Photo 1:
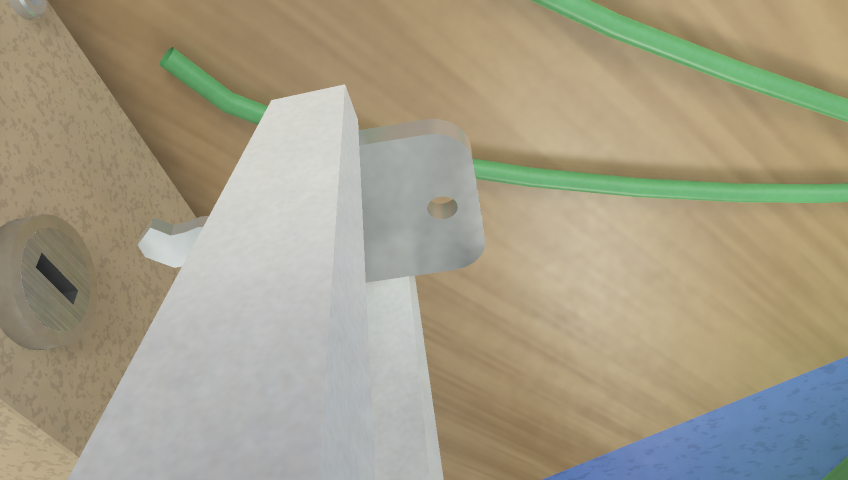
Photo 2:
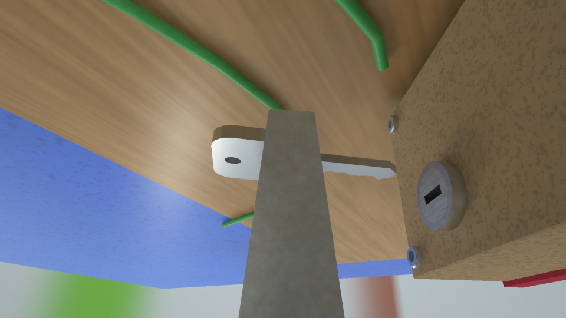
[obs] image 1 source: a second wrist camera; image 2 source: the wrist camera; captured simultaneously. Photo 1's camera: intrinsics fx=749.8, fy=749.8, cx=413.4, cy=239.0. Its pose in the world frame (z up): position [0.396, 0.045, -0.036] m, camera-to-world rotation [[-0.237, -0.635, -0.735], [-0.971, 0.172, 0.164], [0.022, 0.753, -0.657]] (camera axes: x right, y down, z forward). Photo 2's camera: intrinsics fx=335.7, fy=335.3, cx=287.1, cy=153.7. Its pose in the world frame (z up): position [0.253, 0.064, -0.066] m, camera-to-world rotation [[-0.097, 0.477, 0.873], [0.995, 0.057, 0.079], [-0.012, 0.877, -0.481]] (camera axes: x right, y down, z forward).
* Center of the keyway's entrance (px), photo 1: (57, 279)
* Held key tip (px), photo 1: (143, 245)
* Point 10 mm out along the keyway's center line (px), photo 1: (125, 266)
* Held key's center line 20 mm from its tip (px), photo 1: (284, 224)
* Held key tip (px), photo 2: (394, 171)
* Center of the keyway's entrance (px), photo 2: (432, 195)
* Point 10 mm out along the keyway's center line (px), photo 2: (395, 193)
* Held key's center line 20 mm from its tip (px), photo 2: (319, 163)
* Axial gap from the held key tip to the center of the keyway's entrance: 10 mm
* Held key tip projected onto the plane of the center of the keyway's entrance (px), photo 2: (432, 173)
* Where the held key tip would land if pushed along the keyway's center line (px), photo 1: (76, 258)

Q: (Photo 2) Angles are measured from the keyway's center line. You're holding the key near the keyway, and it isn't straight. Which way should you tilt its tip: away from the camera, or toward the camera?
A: toward

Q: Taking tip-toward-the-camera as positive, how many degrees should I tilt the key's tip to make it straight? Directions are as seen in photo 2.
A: 2.9 degrees

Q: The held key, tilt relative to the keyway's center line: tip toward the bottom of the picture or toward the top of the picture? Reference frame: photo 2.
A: Down

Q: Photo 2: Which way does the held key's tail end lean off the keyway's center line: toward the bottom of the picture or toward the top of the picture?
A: Up

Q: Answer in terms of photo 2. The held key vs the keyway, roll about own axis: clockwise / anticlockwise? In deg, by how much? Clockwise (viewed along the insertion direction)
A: 4.0 degrees clockwise

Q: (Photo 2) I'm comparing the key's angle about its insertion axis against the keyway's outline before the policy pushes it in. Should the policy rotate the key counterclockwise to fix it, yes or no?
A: Yes.

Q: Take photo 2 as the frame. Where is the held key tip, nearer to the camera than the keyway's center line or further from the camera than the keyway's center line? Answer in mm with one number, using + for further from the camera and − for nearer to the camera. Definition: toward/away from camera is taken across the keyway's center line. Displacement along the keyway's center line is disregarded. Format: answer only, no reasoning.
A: 0

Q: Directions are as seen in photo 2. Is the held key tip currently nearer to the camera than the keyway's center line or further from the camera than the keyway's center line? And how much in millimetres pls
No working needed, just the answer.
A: 0 mm
